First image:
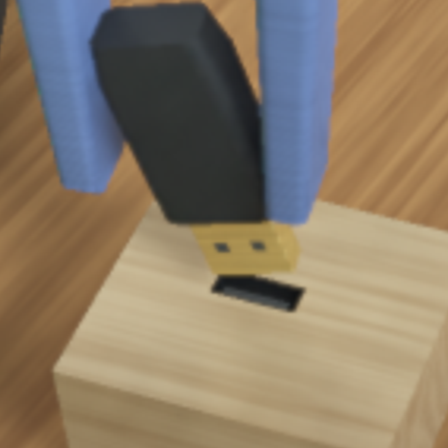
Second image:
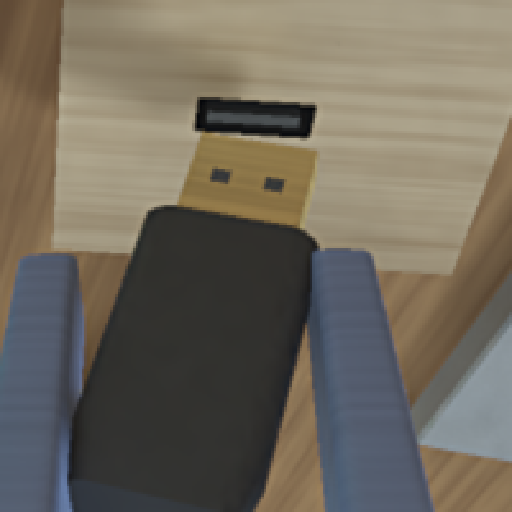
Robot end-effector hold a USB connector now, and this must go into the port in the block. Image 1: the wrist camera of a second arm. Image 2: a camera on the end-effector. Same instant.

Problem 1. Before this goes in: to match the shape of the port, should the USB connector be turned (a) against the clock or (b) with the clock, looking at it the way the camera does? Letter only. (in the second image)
b
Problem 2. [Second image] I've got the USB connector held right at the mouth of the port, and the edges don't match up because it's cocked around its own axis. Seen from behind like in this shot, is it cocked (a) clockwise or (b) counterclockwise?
b
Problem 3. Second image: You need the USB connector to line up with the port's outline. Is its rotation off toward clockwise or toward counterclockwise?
It's off toward counterclockwise.
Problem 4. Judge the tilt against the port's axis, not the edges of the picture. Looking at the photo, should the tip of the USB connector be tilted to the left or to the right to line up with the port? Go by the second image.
To the left.
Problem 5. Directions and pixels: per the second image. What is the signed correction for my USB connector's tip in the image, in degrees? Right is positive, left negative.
-15°
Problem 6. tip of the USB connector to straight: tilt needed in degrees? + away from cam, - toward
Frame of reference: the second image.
+2°
